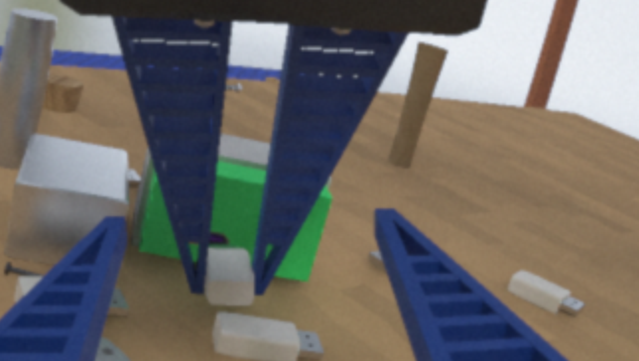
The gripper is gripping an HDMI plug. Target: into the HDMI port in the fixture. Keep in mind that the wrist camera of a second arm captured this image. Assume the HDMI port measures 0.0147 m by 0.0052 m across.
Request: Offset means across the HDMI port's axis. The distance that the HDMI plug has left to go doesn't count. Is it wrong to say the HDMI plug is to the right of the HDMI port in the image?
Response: No
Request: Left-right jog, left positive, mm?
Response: 4.7 mm
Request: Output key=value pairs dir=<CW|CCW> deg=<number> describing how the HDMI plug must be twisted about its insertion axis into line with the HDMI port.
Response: dir=CW deg=10
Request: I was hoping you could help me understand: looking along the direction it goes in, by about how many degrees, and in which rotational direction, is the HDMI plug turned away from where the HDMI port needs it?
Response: 10° counterclockwise
